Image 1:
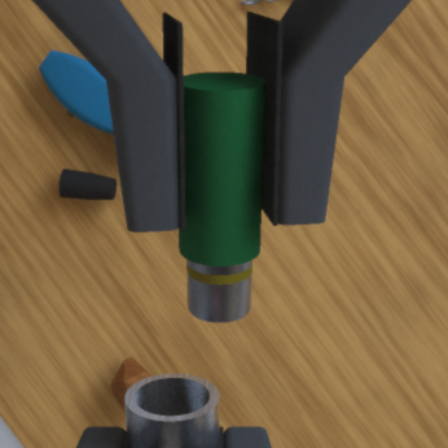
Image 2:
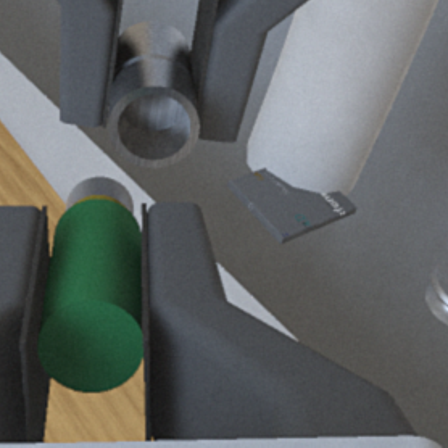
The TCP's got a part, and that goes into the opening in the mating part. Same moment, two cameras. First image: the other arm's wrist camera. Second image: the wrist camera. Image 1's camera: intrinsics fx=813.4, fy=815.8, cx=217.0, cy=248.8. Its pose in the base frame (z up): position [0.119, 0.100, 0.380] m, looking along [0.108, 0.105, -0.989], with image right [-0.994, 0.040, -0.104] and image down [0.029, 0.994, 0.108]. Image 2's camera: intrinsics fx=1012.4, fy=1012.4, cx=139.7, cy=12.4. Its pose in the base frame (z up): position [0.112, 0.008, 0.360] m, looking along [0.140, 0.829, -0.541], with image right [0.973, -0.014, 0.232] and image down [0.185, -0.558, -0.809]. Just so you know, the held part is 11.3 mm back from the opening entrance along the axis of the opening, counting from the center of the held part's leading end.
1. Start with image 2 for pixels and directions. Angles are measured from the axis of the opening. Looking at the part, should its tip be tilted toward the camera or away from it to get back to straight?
toward
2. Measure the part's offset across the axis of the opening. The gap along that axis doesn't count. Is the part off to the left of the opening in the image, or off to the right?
It's off to the left.
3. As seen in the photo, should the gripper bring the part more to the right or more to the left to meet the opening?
It should bring it more to the right.
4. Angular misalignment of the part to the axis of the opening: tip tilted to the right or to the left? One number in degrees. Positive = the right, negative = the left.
0
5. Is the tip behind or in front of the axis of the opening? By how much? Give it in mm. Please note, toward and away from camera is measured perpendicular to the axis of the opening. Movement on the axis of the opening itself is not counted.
8 mm behind
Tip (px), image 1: (219, 308)
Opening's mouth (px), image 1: (172, 396)
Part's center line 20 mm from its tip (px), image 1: (220, 193)
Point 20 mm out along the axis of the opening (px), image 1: (169, 279)
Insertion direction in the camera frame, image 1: [0.00, 0.94, 0.33]
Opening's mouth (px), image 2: (153, 127)
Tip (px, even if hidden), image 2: (100, 205)
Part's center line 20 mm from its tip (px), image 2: (95, 272)
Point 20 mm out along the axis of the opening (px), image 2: (156, 189)
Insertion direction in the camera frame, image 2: [0.00, -0.35, 0.94]
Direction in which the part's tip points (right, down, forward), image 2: [-0.01, -0.28, 0.96]
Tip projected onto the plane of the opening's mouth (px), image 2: (102, 170)
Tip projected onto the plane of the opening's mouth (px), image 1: (219, 369)
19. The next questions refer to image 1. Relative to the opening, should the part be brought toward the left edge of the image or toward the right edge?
It should be brought toward the left edge.
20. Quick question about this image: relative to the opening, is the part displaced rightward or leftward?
It's displaced rightward.
